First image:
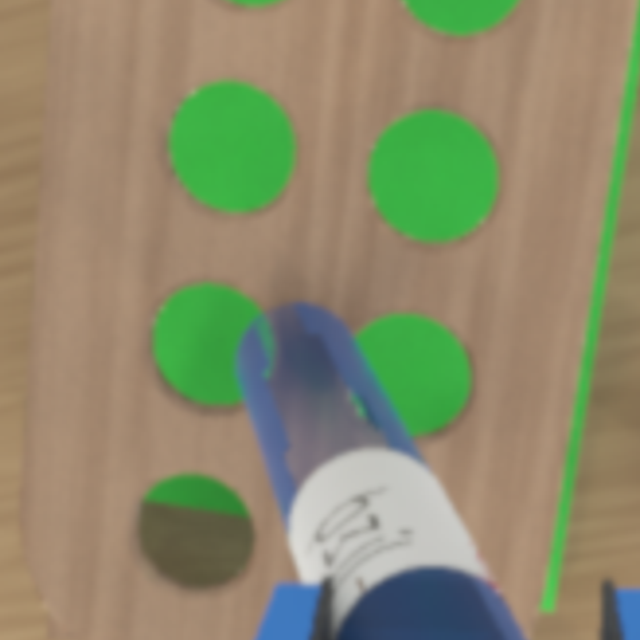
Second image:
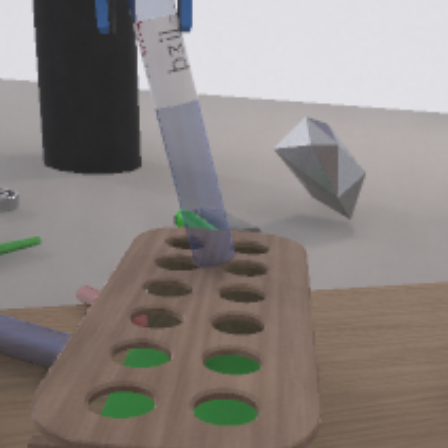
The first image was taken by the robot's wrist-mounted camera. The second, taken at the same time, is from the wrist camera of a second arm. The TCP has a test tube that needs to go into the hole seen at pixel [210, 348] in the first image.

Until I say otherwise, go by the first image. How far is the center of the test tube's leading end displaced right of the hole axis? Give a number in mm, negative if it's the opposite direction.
9.5

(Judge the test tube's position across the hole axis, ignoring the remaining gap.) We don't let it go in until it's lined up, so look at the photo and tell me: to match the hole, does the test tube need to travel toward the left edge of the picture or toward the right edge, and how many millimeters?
Toward the left edge, 9.5 mm

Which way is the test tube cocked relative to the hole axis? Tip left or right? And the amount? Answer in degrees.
left, 17 deg

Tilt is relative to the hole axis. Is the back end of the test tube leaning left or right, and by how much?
Right, 17°

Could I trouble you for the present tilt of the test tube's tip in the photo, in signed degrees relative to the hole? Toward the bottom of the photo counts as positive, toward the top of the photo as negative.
-2°
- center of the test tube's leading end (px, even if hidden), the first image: (296, 360)
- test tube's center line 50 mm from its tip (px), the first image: (370, 527)
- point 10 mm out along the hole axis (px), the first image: (188, 371)
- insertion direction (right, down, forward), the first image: [0.12, -0.31, 0.94]
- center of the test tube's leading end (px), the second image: (215, 260)
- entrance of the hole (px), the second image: (246, 267)
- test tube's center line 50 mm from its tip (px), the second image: (176, 102)
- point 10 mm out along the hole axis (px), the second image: (248, 237)
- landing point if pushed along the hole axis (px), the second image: (215, 266)
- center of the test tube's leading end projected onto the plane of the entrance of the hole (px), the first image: (299, 356)
